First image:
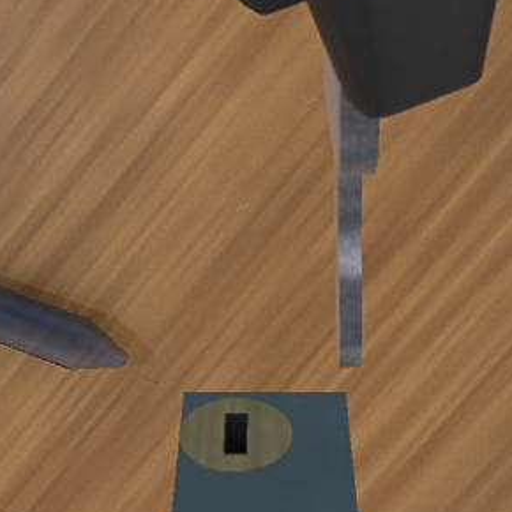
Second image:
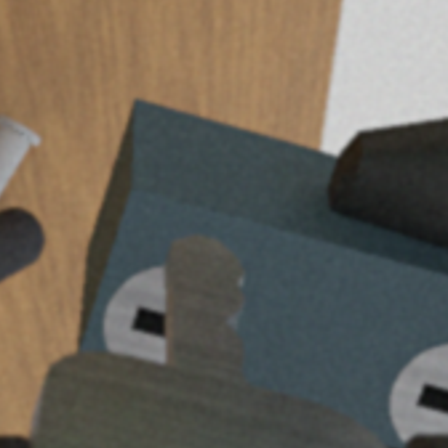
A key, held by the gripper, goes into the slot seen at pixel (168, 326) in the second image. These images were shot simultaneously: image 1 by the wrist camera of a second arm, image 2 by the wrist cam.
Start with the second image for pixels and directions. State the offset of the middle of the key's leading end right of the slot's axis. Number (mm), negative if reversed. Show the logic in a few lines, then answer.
Tip at (203,248), slot at (168,326)
Gap along the axis ≈ 9.5 mm
Pushed straight in, it lands at (200,211)
Its miss has a component of 37.2 px right
Scale that way ≈ 10.07 px/mm
Offset = 37.2 / 10.07 = 3.7 mm
Final answer: 3.7
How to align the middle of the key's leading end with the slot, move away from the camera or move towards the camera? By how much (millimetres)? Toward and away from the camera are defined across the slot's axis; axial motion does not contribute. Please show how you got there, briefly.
The second image: tip at (203,248), slot at (168,326)
The first image: tip at (348,362), slot at (235,433)
Let g be the gap along the axis, d the offset away from the second image's camera, and s the offset to the right in the second image
s ≈ 3.7 mm
In the second image it looks -7.0 mm out along the axis: 0.42 g + 0.91 d - 0.02 s = -7.0
In the first image it looks 7.5 mm out along the axis: 0.77 g - 0.19 d - 0.6 s = 7.5
Solving: g = 9.6 mm, d = -12.1 mm
Final answer: 12.1 mm away
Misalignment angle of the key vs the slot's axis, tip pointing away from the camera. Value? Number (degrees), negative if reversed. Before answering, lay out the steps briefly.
If it were straight, the key would be seen about 22° from end-on
It's seen about 24° from end-on
Its tail end leans 24 - 22 = 2° away from the camera, so its tip points towards the camera
Final answer: -2
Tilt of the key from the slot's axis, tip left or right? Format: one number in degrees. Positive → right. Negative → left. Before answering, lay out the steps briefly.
Tip at (203,248)
30 mm back along its center line: (213,413)
If it were straight, that would be at (214,399)
The difference has a component of 1.7 px left
At about 13.15 px/mm, that's 1.7 / 13.15 = 0.1 mm
Its tail end leans asin(0.1 / 30) = 0° that way
Final answer: 0
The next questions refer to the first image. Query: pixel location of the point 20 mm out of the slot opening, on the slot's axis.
(233,283)
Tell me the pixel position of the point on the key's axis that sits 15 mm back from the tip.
(348,244)
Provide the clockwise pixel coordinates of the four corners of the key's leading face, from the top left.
(337,356), (358,356), (360,367), (338,368)
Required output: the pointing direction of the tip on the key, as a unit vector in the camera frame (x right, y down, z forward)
[0.04, 0.88, 0.47]
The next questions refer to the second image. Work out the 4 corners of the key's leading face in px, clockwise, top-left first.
(196,234), (217,239), (210,262), (189,256)
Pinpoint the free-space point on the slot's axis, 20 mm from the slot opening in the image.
(170,423)
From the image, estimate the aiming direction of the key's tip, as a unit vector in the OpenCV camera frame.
[-0.06, -0.22, 0.97]
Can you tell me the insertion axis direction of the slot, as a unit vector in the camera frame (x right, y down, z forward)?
[-0.07, -0.18, 0.98]
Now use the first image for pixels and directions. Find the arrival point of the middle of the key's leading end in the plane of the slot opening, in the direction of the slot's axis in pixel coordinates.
(345,430)
